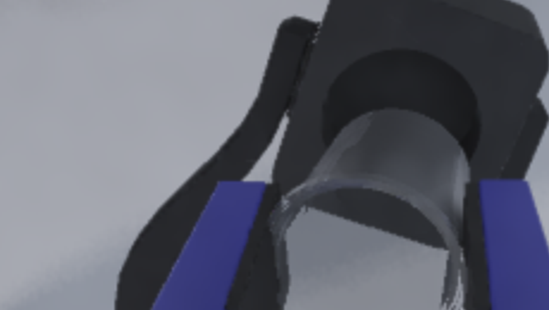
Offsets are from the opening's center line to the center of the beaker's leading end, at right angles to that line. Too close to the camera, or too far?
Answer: Too far.
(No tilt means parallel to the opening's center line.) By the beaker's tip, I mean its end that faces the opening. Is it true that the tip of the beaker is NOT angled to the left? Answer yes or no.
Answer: yes
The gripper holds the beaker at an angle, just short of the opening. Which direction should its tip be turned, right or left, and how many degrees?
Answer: Left, 8.0 degrees
